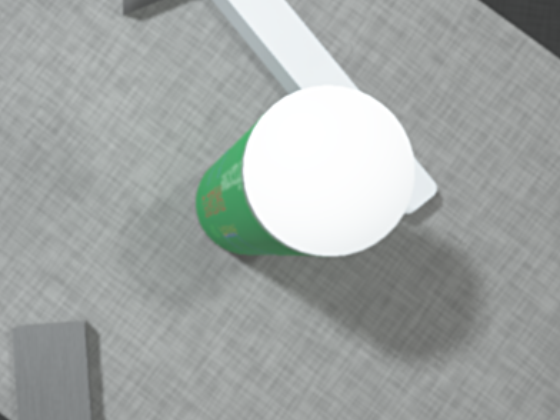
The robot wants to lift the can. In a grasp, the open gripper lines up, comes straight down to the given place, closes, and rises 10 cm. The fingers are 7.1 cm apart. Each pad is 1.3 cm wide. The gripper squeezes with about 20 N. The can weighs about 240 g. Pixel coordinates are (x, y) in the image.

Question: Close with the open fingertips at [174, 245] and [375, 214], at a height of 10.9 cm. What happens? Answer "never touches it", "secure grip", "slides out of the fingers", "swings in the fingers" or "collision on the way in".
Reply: collision on the way in
